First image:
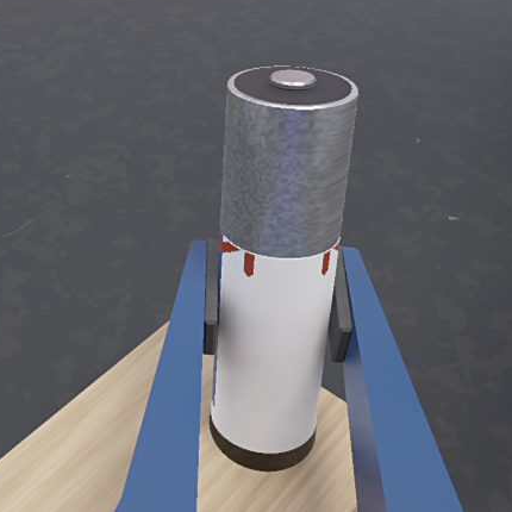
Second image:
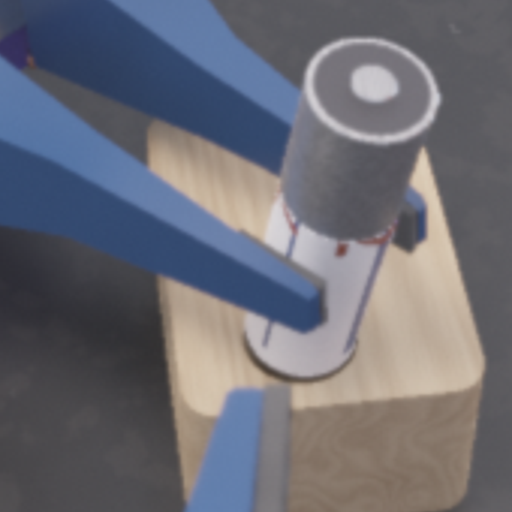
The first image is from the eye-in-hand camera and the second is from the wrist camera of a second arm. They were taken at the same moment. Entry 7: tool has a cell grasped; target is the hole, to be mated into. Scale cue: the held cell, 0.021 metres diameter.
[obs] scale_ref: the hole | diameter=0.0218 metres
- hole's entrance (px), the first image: (262, 424)
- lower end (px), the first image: (263, 415)
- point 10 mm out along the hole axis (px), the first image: (266, 393)
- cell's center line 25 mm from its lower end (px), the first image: (272, 313)
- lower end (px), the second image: (300, 329)
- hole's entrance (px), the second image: (300, 339)
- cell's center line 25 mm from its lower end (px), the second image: (323, 253)
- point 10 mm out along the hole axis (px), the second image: (301, 304)
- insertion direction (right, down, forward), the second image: [0.01, 0.67, 0.75]
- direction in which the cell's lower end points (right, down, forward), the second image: [-0.13, 0.56, 0.82]
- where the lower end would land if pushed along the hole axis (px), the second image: (300, 338)
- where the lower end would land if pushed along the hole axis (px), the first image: (261, 424)
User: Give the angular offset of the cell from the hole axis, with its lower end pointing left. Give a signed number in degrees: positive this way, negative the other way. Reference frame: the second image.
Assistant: 8
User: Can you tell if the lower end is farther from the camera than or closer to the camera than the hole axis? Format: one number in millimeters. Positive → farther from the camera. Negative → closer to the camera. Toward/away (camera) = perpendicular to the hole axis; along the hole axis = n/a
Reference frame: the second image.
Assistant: 0.1
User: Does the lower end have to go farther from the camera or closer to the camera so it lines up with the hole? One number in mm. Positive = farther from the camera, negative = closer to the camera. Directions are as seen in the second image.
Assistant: -0.1
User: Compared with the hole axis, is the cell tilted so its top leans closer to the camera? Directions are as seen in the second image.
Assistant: yes
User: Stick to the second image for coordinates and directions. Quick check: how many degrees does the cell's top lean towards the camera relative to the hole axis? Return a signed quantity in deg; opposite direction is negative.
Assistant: 7
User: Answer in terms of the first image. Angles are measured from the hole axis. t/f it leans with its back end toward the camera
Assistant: false
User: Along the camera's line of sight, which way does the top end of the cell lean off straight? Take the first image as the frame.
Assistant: Away from the camera
